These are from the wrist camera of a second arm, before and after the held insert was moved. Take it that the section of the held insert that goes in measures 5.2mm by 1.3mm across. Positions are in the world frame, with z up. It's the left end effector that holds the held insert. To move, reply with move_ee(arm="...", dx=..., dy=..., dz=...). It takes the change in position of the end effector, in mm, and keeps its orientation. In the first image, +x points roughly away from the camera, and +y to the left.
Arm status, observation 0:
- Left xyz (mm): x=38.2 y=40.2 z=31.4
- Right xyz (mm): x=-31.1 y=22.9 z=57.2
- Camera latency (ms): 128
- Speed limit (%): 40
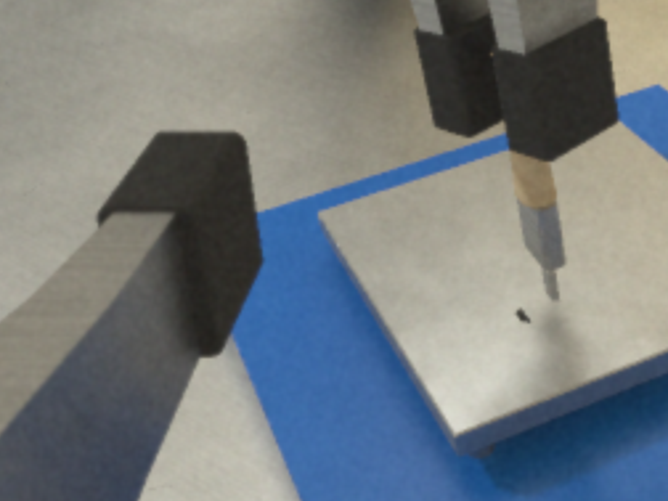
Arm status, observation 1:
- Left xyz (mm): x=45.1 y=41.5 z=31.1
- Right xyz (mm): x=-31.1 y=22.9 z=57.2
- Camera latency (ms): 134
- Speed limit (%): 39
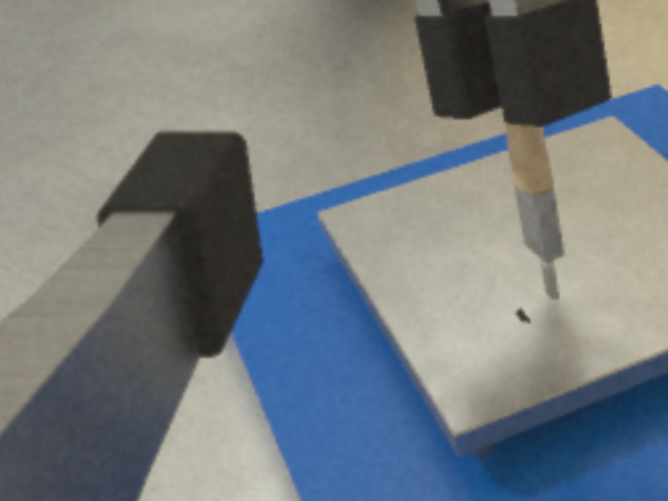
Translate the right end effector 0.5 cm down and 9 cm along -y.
move_ee(arm="right", dx=0.0, dy=-90.0, dz=-5.0)
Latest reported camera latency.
134 ms
